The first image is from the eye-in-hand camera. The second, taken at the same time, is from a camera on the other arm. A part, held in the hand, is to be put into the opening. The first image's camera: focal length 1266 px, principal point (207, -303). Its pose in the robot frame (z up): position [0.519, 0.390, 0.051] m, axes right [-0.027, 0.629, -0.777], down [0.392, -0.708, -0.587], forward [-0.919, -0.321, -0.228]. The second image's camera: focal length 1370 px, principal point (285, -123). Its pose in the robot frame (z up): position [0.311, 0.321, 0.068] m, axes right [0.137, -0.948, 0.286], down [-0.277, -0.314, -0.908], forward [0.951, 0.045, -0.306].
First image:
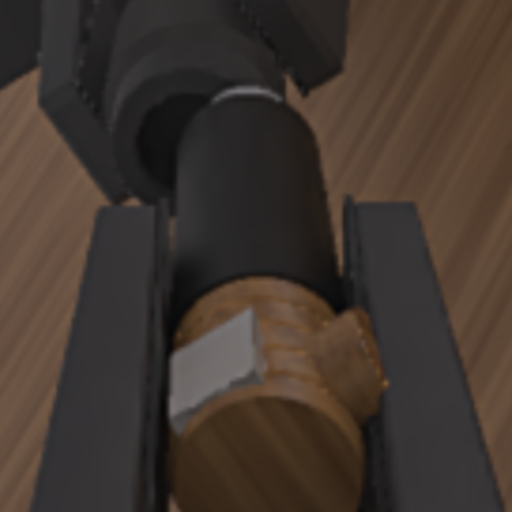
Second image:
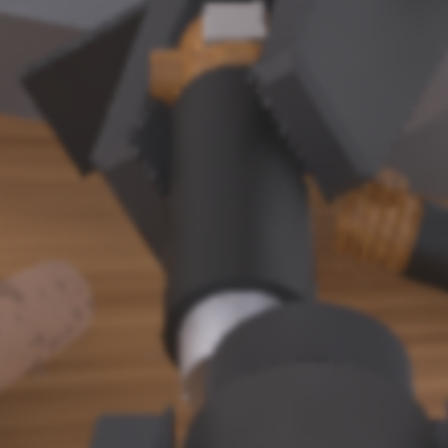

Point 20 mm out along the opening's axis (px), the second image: (304, 219)
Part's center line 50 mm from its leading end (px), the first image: (267, 474)
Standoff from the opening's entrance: 0 mm
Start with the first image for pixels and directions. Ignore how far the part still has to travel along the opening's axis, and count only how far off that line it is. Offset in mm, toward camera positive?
2 mm
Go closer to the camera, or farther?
Farther.
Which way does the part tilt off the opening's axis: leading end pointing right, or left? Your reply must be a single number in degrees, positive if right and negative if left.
-1
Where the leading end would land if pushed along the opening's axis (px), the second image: (242, 390)
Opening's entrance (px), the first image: (192, 146)
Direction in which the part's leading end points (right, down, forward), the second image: [0.04, 0.48, -0.88]
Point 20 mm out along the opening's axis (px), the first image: (185, 256)
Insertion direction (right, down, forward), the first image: [0.02, -0.16, 0.99]
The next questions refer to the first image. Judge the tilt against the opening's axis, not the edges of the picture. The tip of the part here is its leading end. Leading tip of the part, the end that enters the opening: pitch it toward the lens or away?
Toward the lens
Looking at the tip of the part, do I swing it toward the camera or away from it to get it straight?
Toward
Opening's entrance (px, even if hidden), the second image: (308, 375)
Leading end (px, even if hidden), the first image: (247, 133)
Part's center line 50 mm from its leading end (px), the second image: (236, 51)
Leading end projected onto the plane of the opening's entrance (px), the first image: (247, 131)
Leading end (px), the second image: (242, 387)
